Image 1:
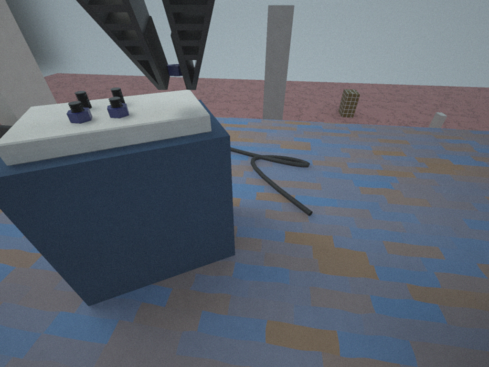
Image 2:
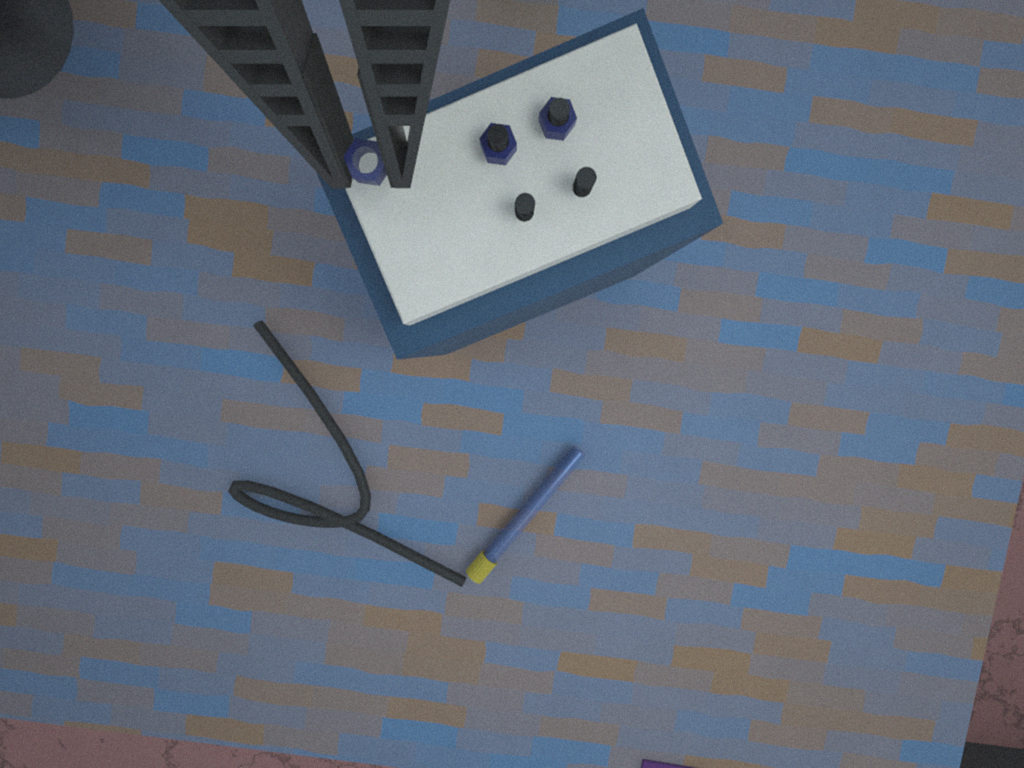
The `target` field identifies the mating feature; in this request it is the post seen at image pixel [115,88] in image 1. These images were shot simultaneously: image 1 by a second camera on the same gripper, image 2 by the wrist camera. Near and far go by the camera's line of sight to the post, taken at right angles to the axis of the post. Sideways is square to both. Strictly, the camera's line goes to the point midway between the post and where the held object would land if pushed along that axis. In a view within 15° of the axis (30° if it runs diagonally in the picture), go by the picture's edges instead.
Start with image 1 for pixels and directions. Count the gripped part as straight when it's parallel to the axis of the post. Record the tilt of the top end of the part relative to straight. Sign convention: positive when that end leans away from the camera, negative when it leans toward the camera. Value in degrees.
5°
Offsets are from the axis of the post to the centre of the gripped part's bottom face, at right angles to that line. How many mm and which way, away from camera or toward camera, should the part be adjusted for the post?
22 mm away from the camera.
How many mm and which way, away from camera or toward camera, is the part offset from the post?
22 mm toward the camera.
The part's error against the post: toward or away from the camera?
Toward
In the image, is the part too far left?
No
